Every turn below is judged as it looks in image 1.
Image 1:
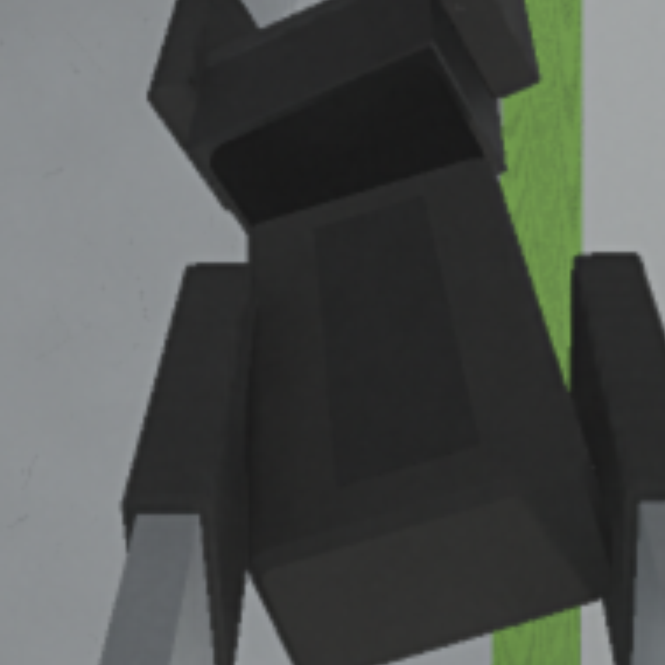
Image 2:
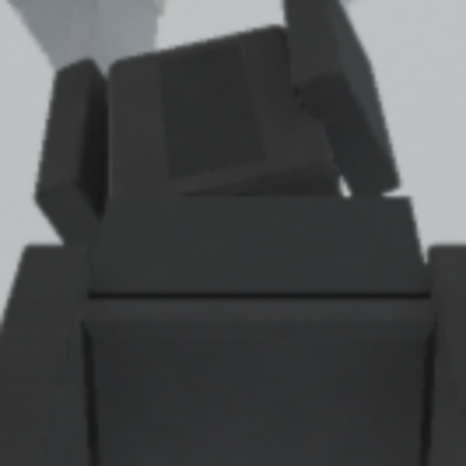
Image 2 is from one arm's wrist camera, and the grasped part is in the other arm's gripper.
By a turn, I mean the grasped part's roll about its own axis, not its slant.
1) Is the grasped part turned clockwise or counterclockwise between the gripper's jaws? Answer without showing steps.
Counterclockwise
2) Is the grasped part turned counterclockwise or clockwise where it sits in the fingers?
Counterclockwise
